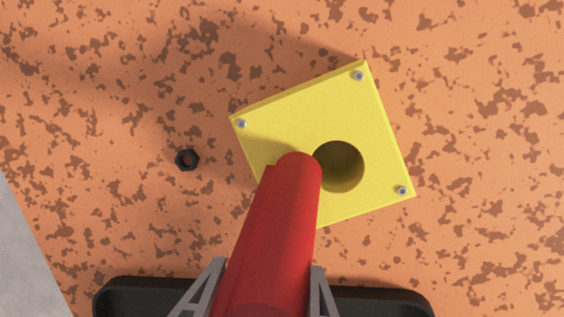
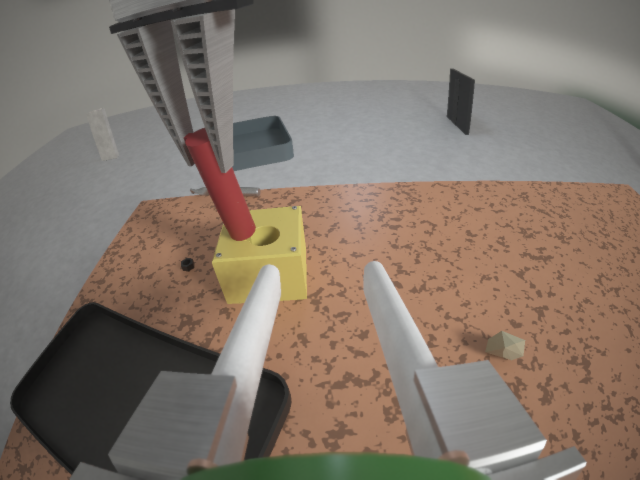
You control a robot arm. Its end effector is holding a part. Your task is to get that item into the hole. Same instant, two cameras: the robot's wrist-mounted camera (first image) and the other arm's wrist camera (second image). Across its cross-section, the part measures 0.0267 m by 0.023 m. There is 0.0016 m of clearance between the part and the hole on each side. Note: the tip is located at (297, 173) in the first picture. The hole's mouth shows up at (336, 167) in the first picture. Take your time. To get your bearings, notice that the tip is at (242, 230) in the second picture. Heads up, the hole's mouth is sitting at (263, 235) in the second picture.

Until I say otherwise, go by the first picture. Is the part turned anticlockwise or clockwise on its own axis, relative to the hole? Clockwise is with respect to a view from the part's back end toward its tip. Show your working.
Across its tip, its midline runs from (270, 170) to (325, 175)
Matched to the hole, that would run from (272, 181) to (323, 164)
So it's rolled about 27° clockwise
So: clockwise
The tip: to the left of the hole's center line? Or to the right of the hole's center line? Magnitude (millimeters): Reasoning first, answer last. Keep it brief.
Tip at (297, 173), hole at (336, 167)
Gap along the axis ≈ 3.5 mm
Pushed straight in, it lands at (298, 171)
Its miss has a component of 36.2 px to the left
Scale that way ≈ 2.08 px/mm
Offset = 36.2 / 2.08 = 17.4 mm
So: 17.4 mm left
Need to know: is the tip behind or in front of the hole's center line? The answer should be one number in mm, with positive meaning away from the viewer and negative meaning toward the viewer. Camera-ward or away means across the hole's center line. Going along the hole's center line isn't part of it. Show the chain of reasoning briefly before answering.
The first picture: tip at (297, 173), hole at (336, 167)
The second picture: tip at (242, 230), hole at (263, 235)
Let g be the gap along the axis, d the offset away from the first picture's camera, and s the offset to the right in the first picture
s ≈ -17.4 mm
In the first picture it looks 3.7 mm out along the axis: 0.26 g + 0.95 d + 0.16 s = 3.7
In the second picture it looks 7.7 mm out along the axis: 0.81 g - 0.41 d - 0.42 s = 7.7
Solving: g = 3.5 mm, d = 5.9 mm
So: 5.9
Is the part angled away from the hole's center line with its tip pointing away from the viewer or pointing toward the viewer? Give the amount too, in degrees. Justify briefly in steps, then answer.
If it were straight, the part would be seen about 17° from end-on
It's seen about 29° from end-on
Its back end leans 29 - 17 = 12° away from the viewer, so its tip points toward the viewer
So: 12° toward
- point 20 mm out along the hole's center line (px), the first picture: (335, 179)
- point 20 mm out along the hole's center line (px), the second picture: (259, 215)
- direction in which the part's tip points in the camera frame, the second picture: [0.14, 0.64, 0.75]
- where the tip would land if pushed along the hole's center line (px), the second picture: (243, 233)
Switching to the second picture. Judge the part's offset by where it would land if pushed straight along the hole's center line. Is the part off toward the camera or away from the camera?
away from the camera
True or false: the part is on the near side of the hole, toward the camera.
False
